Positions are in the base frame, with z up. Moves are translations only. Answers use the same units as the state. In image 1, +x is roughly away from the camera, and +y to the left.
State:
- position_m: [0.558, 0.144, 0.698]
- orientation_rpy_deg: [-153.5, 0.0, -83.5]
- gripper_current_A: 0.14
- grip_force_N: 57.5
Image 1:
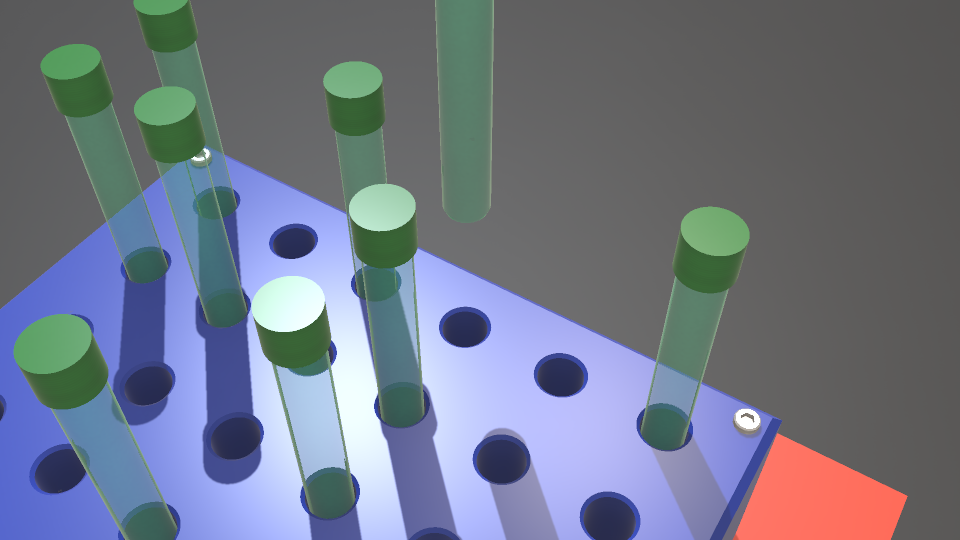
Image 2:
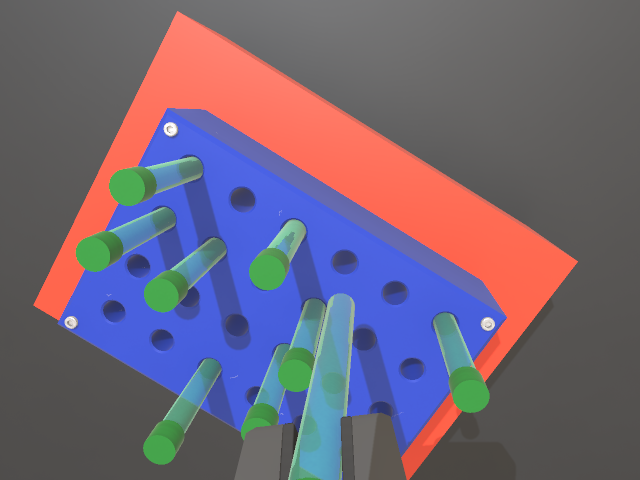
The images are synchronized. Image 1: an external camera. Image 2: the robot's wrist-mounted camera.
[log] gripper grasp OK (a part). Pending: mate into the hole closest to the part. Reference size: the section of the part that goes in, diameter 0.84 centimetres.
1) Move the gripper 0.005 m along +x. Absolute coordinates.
[0.563, 0.144, 0.698]
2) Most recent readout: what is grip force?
57.5 N
